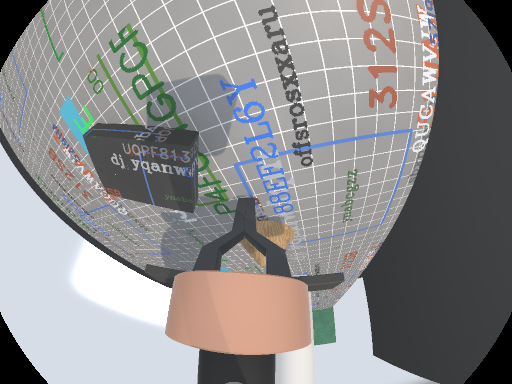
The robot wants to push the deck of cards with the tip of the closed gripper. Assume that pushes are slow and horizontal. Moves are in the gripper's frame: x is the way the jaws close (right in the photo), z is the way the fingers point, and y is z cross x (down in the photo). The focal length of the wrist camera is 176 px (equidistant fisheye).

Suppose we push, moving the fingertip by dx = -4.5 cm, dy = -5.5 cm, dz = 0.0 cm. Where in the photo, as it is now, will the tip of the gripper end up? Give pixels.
(172, 143)

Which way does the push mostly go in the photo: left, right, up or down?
left

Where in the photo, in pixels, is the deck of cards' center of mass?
(140, 168)

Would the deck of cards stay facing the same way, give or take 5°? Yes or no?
No
